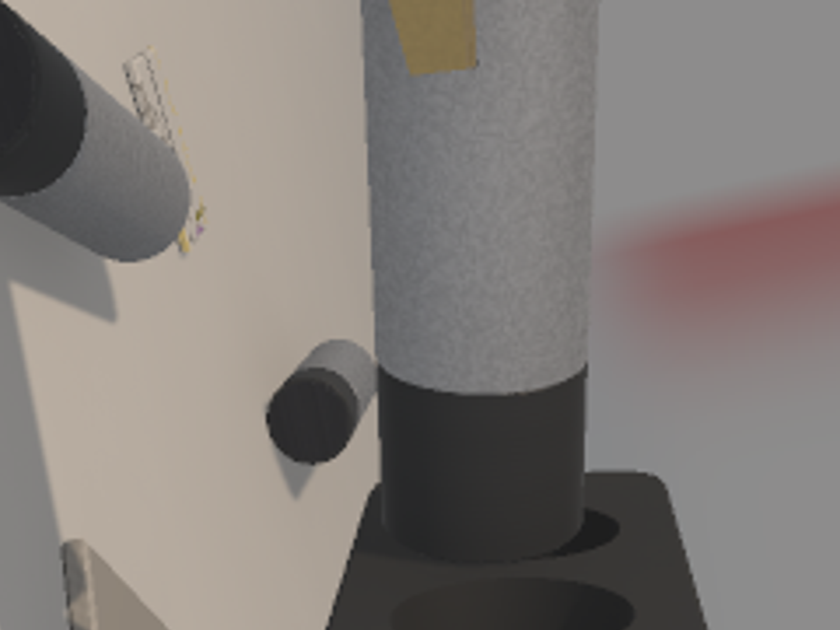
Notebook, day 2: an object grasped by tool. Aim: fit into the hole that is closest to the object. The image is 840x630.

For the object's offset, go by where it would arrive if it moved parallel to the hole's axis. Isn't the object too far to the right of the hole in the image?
No

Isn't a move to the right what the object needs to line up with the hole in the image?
Yes

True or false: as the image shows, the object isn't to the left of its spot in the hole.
False

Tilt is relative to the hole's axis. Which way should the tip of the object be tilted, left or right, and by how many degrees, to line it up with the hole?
Right, 2 degrees

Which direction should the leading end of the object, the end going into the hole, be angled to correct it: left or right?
right

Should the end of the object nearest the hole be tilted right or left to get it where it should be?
right

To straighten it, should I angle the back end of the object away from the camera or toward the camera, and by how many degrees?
Away from the camera, 10 degrees

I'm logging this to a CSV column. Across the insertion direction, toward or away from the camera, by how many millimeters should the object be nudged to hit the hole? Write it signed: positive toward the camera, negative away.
-2.4

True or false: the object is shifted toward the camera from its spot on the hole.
True

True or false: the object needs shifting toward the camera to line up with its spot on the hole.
False
